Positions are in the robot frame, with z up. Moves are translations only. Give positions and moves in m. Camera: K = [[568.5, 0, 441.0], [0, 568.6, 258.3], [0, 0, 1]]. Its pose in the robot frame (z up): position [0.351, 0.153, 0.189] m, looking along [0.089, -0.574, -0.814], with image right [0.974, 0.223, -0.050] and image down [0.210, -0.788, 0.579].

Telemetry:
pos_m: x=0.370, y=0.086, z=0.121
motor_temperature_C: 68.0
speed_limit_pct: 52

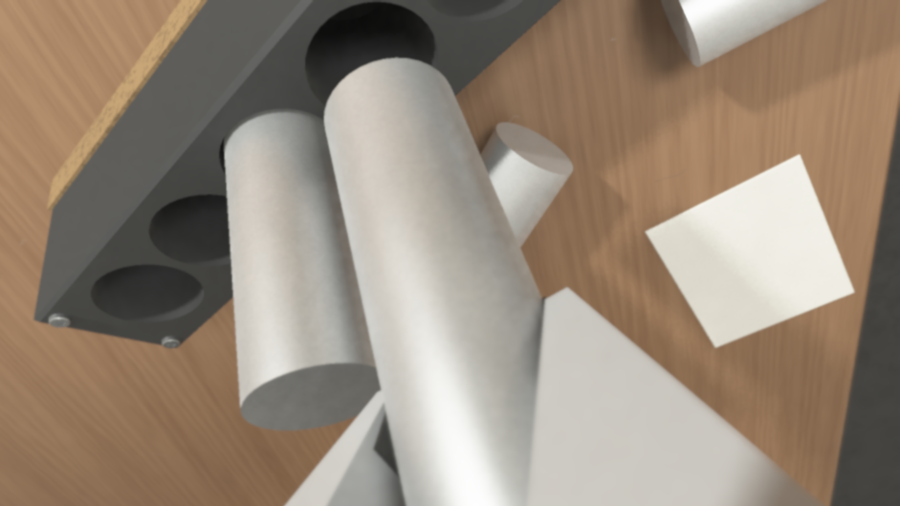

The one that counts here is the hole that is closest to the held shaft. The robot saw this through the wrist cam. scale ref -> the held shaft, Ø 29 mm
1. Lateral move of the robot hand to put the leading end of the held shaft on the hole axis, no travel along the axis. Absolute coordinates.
x=0.370, y=0.086, z=0.121
